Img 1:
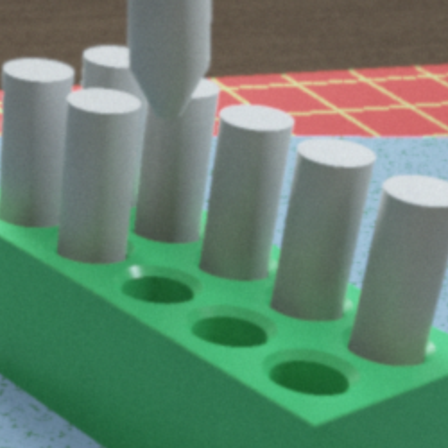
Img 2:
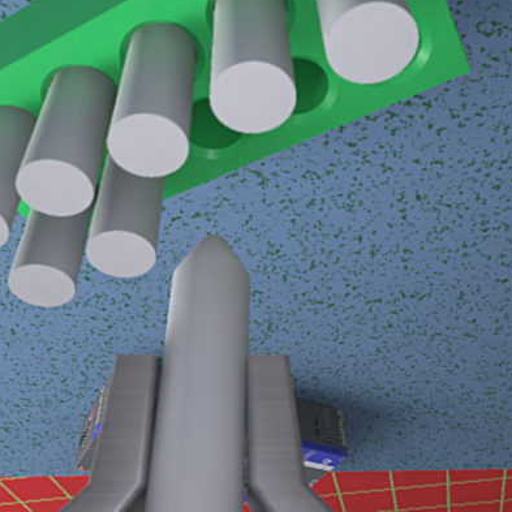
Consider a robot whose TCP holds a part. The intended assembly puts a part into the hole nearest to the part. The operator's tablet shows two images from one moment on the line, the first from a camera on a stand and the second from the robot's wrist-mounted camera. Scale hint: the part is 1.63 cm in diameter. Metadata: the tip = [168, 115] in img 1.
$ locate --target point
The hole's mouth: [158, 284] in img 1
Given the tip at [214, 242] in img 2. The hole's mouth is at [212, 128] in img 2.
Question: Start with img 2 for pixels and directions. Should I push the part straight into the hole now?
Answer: No. Swing the part's rear end 6° closer to the camera, pivoting on its tip. Move the part 1.5 mm left and 2.3 mm closer to the camera. Then slide it straight in.

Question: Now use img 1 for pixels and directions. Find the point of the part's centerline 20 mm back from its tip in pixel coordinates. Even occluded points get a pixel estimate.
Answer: [169, 11]

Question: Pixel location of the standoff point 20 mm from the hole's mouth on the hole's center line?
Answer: [168, 197]

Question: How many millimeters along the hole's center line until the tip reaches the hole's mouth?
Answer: 37.8 mm

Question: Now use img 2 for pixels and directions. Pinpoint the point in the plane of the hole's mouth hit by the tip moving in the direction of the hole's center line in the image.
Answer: [218, 136]

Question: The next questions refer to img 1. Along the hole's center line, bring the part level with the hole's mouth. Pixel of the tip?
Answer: [149, 286]
